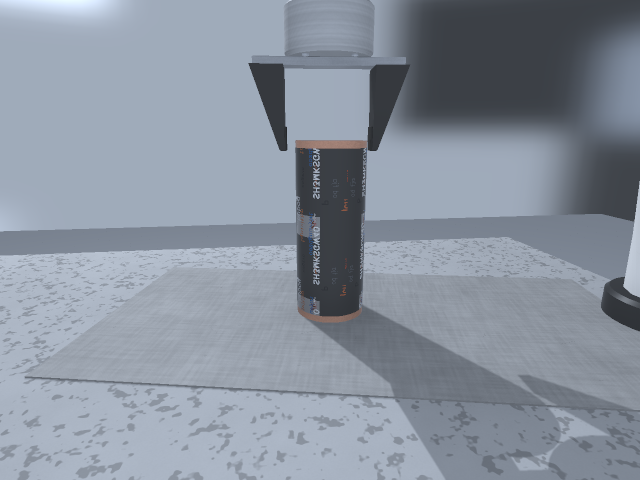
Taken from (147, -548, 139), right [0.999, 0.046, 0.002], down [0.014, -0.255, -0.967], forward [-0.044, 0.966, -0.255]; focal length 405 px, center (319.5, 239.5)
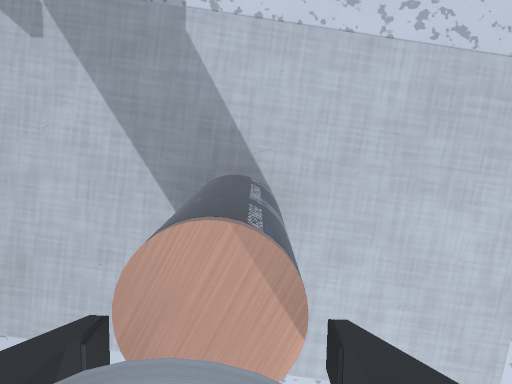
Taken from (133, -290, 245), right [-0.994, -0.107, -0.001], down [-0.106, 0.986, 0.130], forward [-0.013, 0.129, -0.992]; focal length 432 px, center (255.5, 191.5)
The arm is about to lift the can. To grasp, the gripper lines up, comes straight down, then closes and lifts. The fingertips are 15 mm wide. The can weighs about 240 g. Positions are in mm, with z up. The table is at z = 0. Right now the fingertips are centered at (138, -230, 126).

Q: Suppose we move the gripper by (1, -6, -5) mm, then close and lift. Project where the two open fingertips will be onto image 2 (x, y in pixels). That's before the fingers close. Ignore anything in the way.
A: (112, 312) and (323, 316)

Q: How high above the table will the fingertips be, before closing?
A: 121 mm

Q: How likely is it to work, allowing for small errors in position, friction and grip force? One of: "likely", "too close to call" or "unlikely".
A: likely

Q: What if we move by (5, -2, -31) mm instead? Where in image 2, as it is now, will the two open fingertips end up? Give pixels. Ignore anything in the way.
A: (124, 294) and (299, 297)

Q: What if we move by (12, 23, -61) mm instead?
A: (125, 321) and (269, 324)

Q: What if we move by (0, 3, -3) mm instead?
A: (112, 344) and (323, 348)

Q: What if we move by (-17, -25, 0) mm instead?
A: (176, 264) and (398, 268)
